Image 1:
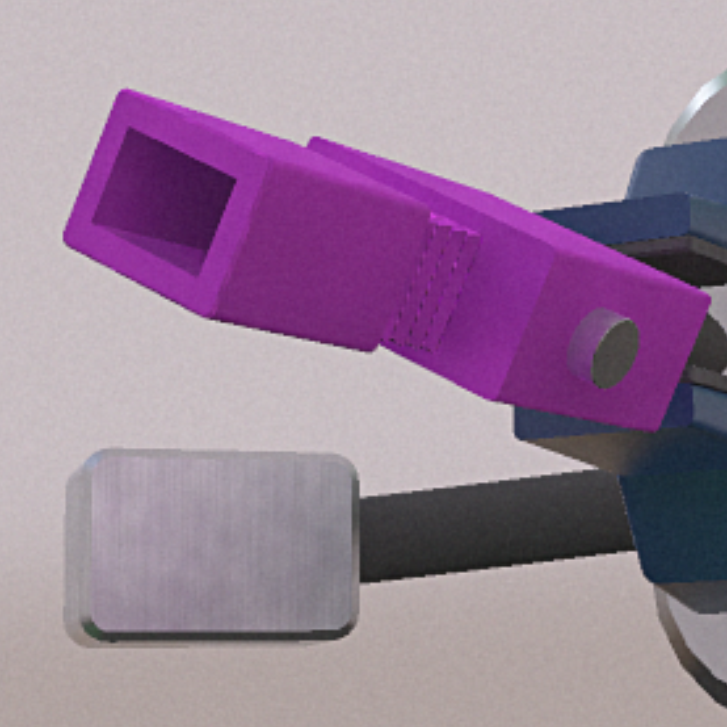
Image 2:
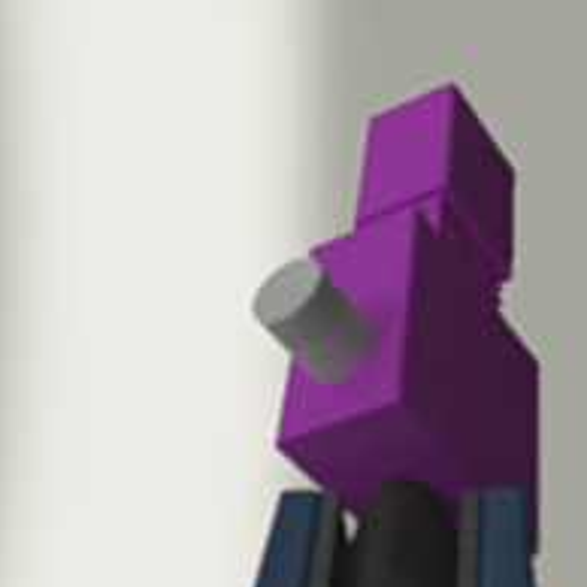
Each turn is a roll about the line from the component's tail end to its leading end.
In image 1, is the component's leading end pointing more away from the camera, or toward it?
toward
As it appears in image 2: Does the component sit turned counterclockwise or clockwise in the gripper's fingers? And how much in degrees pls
counterclockwise, 27.4 degrees
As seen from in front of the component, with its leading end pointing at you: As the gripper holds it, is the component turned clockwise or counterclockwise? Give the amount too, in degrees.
clockwise, 27.4 degrees
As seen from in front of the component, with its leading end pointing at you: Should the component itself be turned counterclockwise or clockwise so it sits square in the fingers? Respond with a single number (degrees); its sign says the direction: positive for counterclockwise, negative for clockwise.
27.4
